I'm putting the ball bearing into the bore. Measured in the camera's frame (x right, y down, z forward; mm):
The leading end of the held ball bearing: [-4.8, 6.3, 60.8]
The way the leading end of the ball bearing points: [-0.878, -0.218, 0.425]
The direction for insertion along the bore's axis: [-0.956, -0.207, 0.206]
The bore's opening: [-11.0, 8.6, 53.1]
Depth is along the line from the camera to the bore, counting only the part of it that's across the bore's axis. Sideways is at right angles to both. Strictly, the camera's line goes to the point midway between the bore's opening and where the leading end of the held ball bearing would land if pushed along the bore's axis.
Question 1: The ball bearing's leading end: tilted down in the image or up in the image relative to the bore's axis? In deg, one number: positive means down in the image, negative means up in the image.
-3.7
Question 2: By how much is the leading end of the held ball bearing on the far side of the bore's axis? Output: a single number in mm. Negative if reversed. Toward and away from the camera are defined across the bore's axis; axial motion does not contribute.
7.9
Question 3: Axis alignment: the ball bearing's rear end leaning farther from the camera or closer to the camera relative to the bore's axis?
closer
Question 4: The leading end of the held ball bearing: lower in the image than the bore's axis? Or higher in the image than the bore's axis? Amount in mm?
5.0 mm higher
